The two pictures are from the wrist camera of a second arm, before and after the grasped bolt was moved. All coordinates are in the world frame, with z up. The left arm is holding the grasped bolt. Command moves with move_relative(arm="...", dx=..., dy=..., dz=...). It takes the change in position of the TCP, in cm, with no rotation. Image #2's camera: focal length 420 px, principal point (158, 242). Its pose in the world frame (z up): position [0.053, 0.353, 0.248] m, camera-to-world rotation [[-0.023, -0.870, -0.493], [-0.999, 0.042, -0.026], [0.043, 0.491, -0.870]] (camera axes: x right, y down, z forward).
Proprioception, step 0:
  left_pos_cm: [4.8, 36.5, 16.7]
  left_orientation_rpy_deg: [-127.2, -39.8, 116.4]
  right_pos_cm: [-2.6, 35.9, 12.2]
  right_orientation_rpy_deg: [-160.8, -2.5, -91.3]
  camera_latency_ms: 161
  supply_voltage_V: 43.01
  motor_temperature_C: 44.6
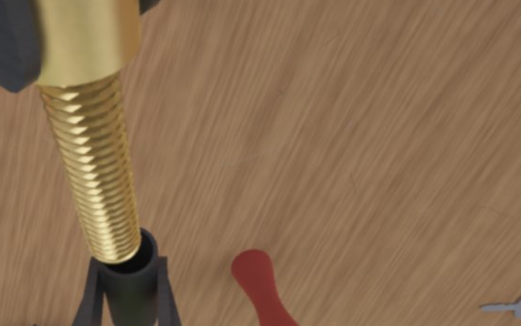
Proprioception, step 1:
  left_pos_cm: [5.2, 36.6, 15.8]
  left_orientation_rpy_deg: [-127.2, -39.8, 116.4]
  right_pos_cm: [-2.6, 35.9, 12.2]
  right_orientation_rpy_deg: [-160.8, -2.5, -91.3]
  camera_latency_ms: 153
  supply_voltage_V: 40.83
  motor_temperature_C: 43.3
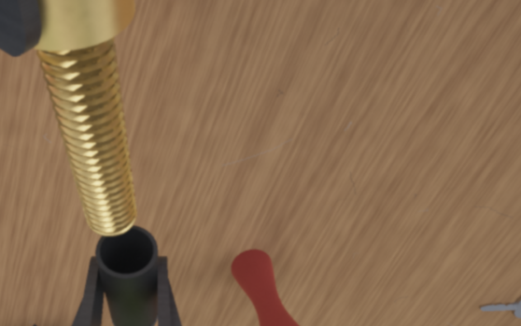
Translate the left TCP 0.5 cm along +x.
move_relative(arm="left", dx=0.5, dy=0.0, dz=0.0)
